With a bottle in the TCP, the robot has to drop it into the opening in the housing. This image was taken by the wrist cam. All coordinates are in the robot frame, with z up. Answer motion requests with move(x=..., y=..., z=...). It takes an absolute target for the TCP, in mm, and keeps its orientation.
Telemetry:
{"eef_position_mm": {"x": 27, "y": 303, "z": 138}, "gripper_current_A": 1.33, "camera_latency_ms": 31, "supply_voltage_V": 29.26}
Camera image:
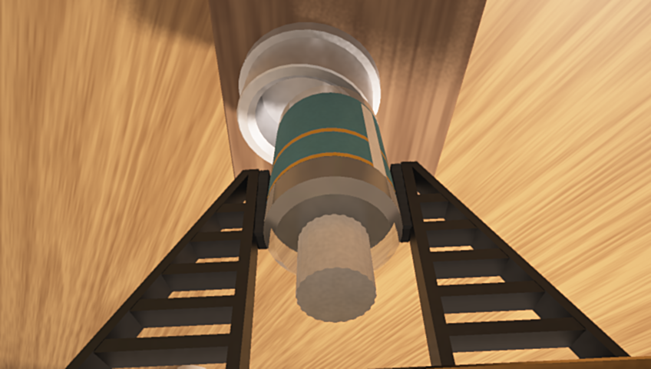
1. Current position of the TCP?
{"x": 27, "y": 303, "z": 138}
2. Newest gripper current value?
1.33 A
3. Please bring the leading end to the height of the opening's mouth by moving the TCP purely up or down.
move(x=27, y=303, z=134)
